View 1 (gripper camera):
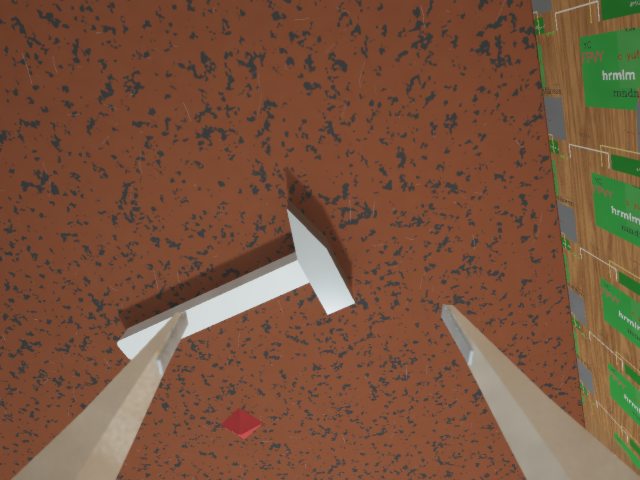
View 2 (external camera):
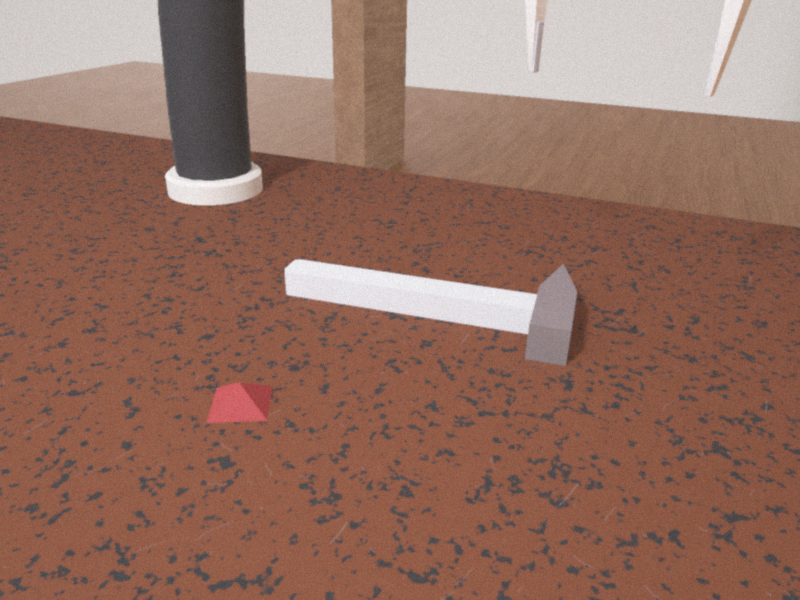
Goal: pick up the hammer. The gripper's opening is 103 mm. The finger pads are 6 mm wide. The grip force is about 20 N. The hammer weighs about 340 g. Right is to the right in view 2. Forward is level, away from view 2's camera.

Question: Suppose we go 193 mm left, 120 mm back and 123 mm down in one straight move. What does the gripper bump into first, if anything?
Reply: Nothing
